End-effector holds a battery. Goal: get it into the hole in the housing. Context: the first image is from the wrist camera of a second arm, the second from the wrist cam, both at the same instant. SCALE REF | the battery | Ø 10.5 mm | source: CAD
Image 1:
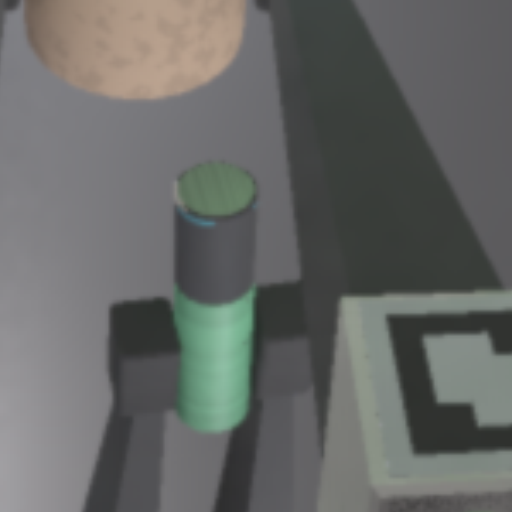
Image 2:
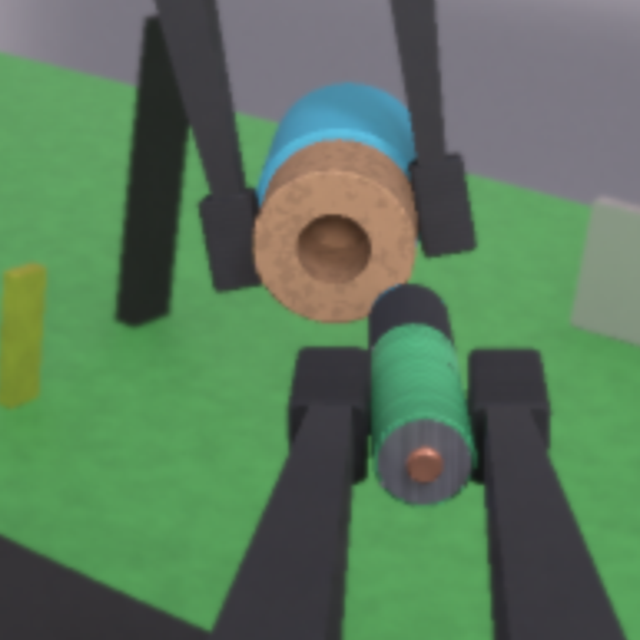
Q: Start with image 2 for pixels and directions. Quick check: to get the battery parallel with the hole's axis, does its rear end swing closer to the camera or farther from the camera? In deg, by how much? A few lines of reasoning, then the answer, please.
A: If it were straight, the battery would be seen about 23° from end-on
It's seen about 19° from end-on
Its rear end leans 23 - 19 = 4° closer to the camera, so its tip points farther from the camera
=> Farther, 4 degrees
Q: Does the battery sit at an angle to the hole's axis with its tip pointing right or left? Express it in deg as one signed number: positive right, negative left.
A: -2
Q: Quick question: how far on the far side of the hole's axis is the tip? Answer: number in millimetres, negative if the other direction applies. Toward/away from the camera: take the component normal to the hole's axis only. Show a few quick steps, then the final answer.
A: Image 2: tip at (408, 320), hole at (333, 249)
Image 1: tip at (215, 188), hole at (133, 25)
Let g be the gap along the axis, d the offset away from image 2's camera, and s the offset to the right in image 2
s ≈ 11.1 mm
In image 2 it looks 7.6 mm out along the axis: 0.36 g + 0.93 d - 0.07 s = 7.6
In image 1 it looks 19.9 mm out along the axis: 0.74 g - 0.64 d - 0.19 s = 19.9
Solving: g = 28.1 mm, d = -1.9 mm
=> -1.9
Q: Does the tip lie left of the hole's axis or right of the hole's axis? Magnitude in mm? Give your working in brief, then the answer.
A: Tip at (408, 320), hole at (333, 249)
Gap along the axis ≈ 28.0 mm
Pushed straight in, it lands at (410, 244)
Its miss has a component of 76.1 px right
Scale that way ≈ 6.84 px/mm
Offset = 76.1 / 6.84 = 11.1 mm
=> Right, 11.1 mm
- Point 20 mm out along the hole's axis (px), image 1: (127, 149)
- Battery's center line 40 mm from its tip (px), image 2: (422, 446)
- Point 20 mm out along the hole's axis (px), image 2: (325, 301)
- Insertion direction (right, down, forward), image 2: [-0.02, -0.36, 0.93]
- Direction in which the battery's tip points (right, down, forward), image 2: [-0.07, -0.29, 0.96]
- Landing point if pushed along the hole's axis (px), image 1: (234, 21)
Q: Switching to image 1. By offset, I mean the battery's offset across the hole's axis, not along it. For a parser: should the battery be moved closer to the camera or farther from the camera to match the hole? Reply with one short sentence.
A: It should be moved closer to the camera.
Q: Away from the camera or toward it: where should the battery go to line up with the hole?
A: Toward it
